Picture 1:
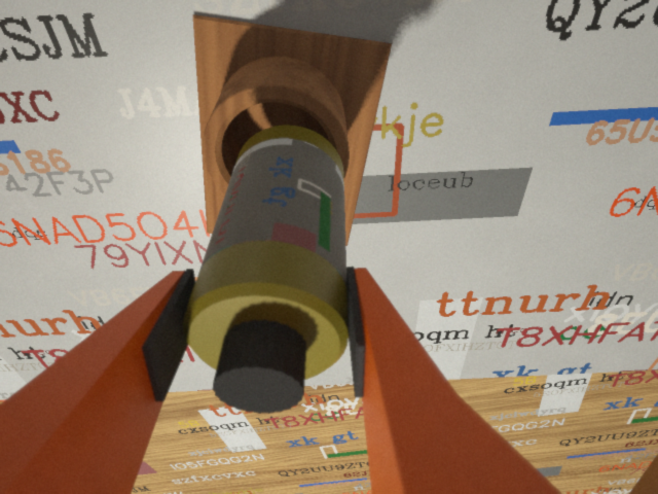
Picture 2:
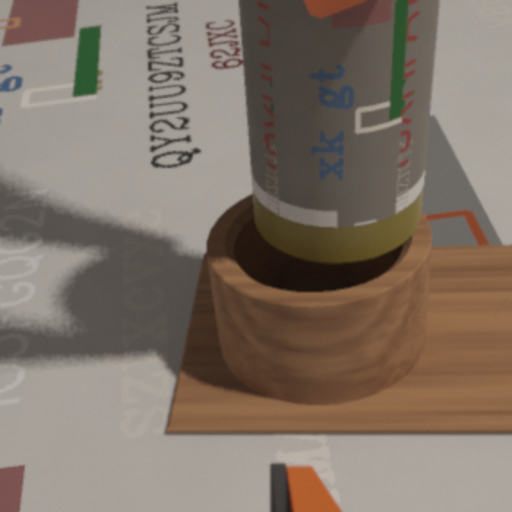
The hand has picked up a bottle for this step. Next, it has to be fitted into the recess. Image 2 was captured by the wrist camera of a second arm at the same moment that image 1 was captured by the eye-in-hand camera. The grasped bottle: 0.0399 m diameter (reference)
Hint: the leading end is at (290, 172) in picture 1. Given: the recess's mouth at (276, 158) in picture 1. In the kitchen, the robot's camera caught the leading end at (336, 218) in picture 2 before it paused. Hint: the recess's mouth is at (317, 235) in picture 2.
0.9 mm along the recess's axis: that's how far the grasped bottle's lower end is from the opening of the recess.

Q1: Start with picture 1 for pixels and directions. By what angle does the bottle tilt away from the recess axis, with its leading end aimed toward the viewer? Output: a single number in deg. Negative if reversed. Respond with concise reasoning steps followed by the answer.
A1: Leading end at (290, 172)
50 mm back along its center line: (277, 266)
If it were straight, that would be at (282, 263)
The difference has a component of 3.8 px away from the viewer
At about 2.54 px/mm, that's 3.8 / 2.54 = 1.5 mm
Its rear end leans asin(1.5 / 50) = 2° that way, so its leading end points toward the viewer
So: +2
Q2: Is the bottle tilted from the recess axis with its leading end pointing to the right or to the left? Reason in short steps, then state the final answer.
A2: Leading end at (290, 172)
50 mm back along its center line: (277, 266)
If it were straight, that would be at (282, 263)
The difference has a component of 5.4 px to the left
At about 3.51 px/mm, that's 5.4 / 3.51 = 1.5 mm
Its rear end leans asin(1.5 / 50) = 2° that way, so its leading end points to the right
So: Right
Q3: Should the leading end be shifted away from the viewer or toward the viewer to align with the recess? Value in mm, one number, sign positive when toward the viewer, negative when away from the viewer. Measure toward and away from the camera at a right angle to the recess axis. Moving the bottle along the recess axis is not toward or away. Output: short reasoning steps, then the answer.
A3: Picture 1: leading end at (290, 172), recess at (276, 158)
Picture 2: leading end at (336, 218), recess at (317, 235)
Let g be the gap along the axis, d the offset away from picture 1's camera, and s the offset to the right in picture 1
s ≈ 5.7 mm
In picture 1 it looks 4.1 mm out along the axis: 0.49 g + 0.87 d - 0.03 s = 4.1
In picture 2 it looks 3.7 mm out along the axis: 0.83 g - 0.05 d + 0.55 s = 3.7
Solving: g = 0.9 mm, d = 4.4 mm
So: +4.4
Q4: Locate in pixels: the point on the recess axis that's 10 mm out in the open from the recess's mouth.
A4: (274, 172)
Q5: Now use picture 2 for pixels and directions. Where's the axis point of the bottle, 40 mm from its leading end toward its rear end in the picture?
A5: (338, 57)
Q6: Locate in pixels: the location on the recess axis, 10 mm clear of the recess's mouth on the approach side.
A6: (315, 198)
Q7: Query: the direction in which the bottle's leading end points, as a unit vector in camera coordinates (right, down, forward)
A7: [0.06, 0.68, 0.73]
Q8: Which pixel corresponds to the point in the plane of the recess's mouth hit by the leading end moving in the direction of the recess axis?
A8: (337, 222)
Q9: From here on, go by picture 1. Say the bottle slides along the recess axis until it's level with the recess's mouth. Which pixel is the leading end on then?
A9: (290, 171)
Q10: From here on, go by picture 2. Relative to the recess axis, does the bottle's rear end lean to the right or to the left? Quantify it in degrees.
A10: Right, 2 degrees
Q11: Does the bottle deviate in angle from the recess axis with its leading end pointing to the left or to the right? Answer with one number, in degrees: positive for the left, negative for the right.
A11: +2
